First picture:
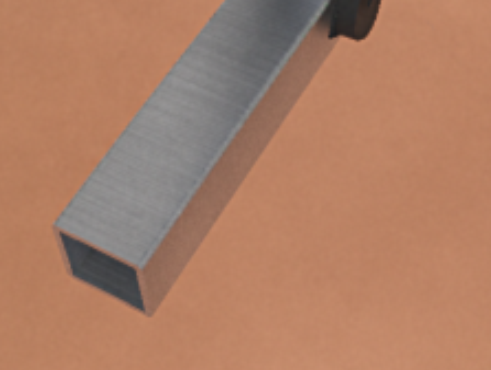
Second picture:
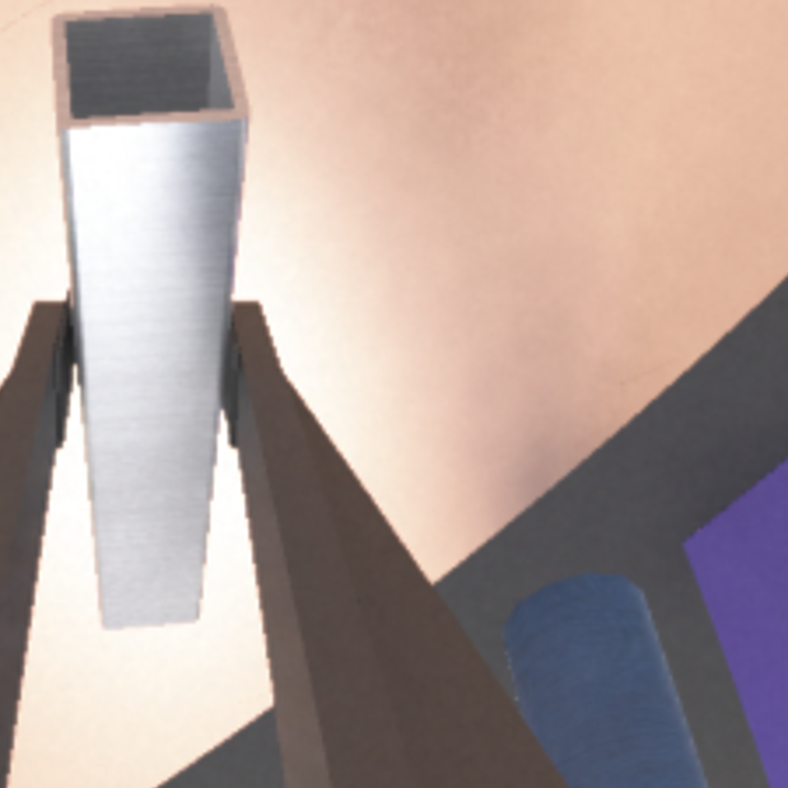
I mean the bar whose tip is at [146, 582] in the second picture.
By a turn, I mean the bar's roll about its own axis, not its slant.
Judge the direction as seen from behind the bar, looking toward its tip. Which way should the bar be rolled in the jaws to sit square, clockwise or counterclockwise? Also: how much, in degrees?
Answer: 5 degrees clockwise
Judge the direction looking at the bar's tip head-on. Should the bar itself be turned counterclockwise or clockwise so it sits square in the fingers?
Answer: counterclockwise
